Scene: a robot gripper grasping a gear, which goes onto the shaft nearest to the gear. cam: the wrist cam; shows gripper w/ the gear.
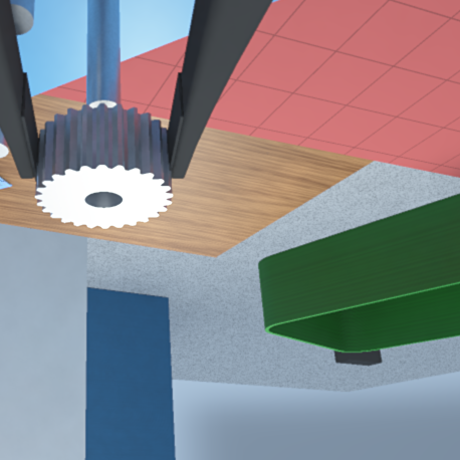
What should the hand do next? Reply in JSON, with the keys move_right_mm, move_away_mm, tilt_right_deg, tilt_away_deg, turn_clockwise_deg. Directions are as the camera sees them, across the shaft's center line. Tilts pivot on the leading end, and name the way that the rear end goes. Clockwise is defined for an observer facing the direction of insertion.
{"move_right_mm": 0.0, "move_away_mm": 0.0, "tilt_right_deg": 0, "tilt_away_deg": 0, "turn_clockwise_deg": 0}
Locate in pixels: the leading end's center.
[103, 142]
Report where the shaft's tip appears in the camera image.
[103, 111]
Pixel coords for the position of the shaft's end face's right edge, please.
[121, 111]
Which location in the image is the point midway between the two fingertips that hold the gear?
[102, 162]
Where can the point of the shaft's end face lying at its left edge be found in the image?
[86, 111]
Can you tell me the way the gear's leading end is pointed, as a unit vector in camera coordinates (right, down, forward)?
[0.00, -0.93, 0.38]
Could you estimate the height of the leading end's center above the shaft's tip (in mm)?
11 mm
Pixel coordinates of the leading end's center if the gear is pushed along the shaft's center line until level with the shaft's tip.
[103, 111]
